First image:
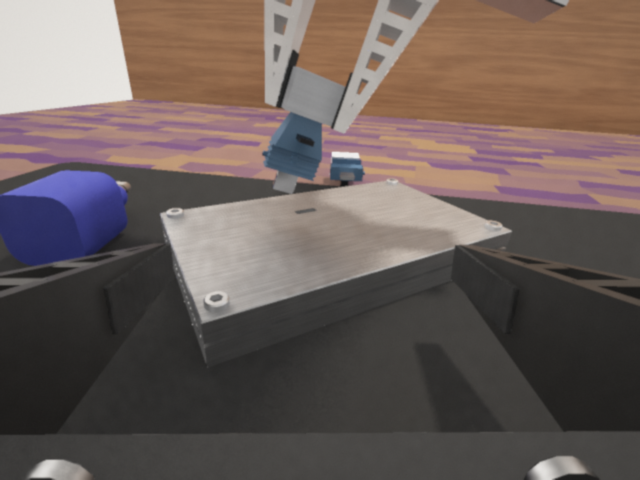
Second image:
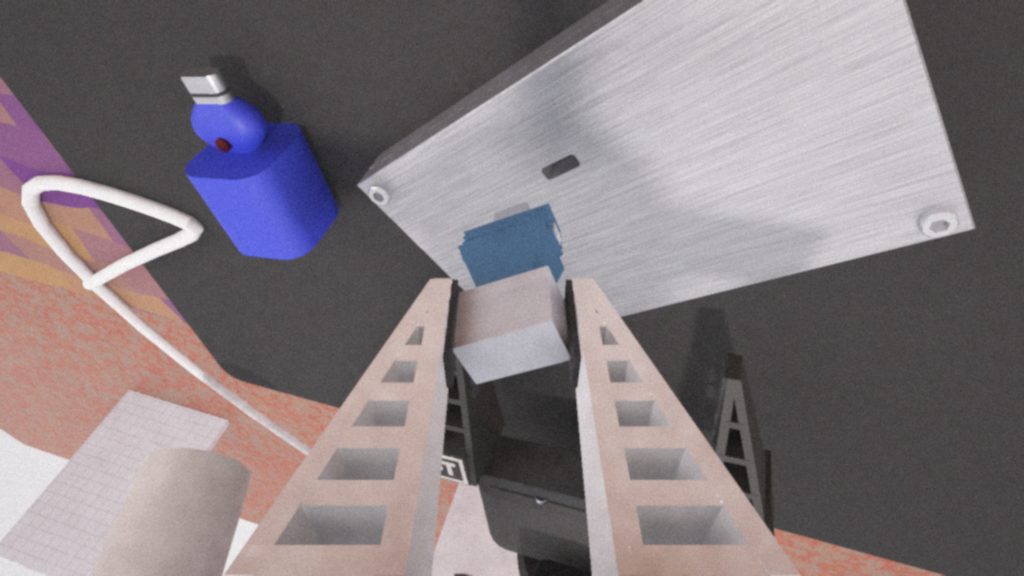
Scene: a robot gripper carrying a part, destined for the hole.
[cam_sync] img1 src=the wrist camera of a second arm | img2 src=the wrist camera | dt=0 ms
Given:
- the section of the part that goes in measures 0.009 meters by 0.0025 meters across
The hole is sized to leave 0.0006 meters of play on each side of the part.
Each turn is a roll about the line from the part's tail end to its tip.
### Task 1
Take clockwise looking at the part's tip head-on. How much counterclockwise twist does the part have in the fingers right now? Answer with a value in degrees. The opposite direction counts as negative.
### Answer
-22
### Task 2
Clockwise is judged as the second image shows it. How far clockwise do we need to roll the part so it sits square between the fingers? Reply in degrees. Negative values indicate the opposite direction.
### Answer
22
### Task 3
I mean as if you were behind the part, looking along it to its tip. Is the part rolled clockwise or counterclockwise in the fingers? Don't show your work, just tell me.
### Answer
counterclockwise
